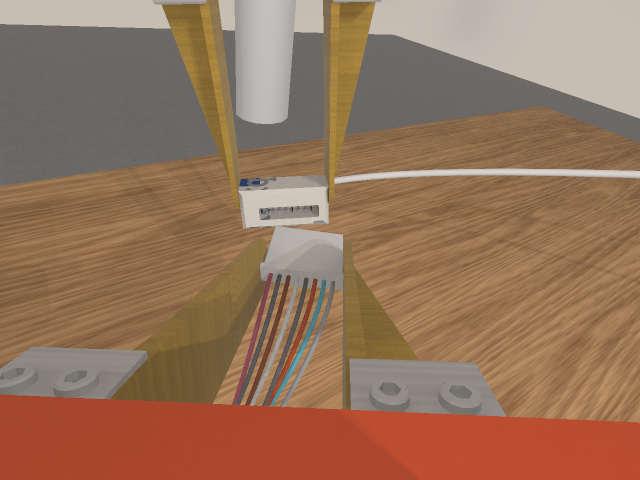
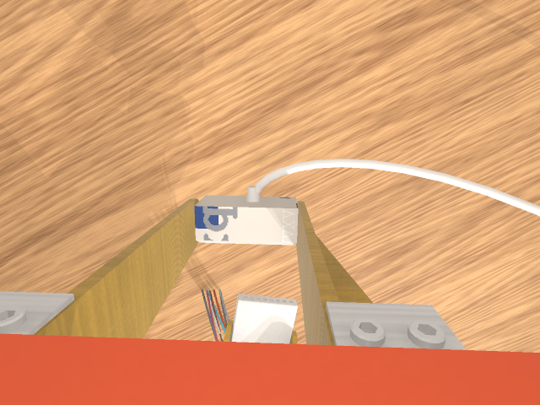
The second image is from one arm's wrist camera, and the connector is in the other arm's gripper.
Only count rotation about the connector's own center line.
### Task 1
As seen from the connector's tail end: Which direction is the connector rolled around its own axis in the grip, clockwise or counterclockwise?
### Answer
Clockwise
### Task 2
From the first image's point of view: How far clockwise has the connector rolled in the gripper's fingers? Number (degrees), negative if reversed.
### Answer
+7
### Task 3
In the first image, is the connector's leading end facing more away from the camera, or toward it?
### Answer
Away
